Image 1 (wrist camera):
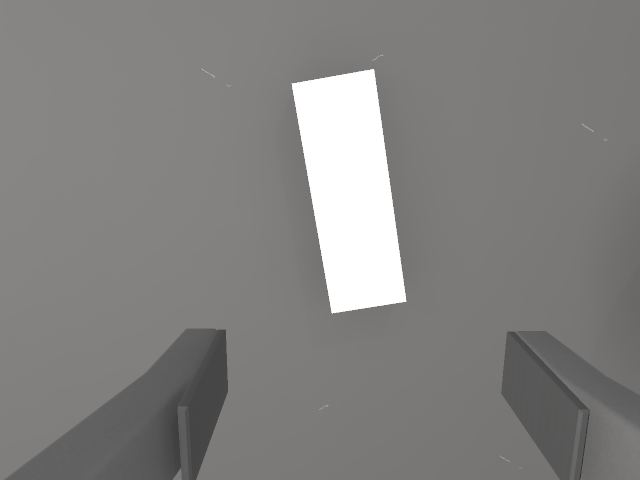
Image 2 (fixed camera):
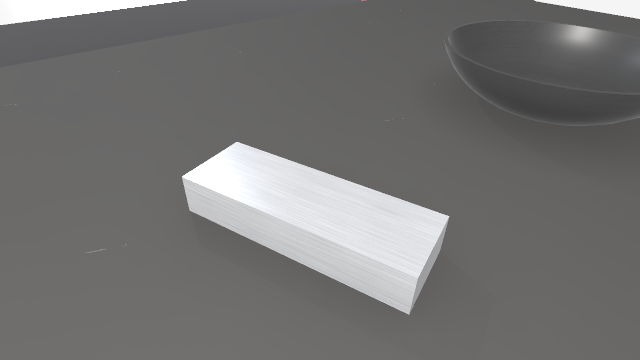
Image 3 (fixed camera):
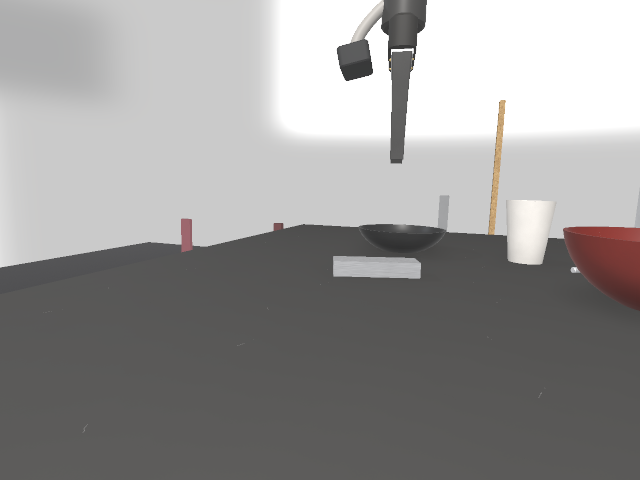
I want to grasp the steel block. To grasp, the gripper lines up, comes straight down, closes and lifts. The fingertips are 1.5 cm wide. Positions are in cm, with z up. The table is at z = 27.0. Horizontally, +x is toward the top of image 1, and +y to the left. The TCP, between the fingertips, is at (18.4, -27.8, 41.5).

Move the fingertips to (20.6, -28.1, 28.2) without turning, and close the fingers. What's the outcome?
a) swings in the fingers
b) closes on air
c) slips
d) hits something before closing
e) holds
e
